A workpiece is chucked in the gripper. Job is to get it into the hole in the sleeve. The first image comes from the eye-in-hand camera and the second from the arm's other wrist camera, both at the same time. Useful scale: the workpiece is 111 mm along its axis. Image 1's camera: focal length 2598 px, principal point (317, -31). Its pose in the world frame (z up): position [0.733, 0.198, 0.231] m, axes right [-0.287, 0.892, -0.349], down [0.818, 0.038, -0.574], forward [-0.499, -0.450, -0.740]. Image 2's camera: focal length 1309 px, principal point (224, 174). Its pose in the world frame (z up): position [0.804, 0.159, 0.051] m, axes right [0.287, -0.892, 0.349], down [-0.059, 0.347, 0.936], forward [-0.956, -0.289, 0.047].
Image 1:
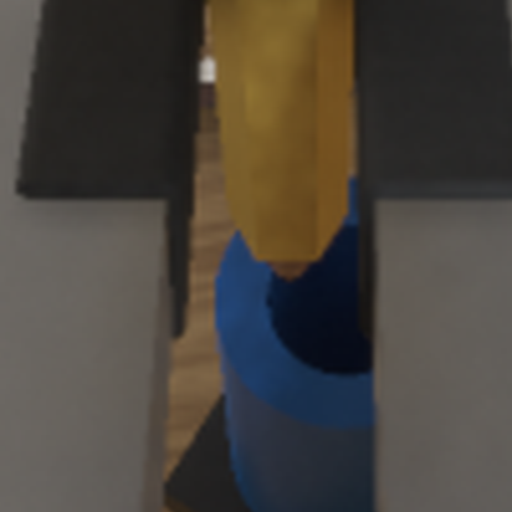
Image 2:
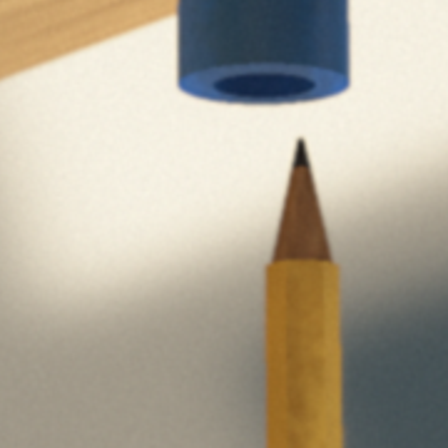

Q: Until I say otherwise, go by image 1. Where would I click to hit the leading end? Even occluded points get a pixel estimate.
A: (289, 277)
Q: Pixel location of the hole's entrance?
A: (345, 299)
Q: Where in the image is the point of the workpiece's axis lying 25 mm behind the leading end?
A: (286, 171)
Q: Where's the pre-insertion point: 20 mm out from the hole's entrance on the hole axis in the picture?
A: (347, 221)
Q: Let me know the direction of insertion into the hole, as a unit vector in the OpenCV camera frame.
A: [0.00, 0.42, 0.91]
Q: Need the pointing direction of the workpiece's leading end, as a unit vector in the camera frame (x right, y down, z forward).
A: [0.00, 0.42, 0.91]
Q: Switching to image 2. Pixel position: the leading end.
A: (300, 138)
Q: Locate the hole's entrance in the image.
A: (263, 86)
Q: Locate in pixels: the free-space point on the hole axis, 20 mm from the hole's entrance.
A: (264, 240)
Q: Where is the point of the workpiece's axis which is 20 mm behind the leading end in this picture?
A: (302, 295)
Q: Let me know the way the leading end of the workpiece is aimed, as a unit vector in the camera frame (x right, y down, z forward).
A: [0.00, -0.98, 0.17]
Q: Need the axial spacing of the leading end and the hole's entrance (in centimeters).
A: 0.69
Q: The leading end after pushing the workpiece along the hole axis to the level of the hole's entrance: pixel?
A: (300, 85)
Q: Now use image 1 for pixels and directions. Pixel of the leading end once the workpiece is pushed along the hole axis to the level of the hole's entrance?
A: (290, 302)
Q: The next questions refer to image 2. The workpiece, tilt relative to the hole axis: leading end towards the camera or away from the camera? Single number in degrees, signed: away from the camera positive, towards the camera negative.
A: 0
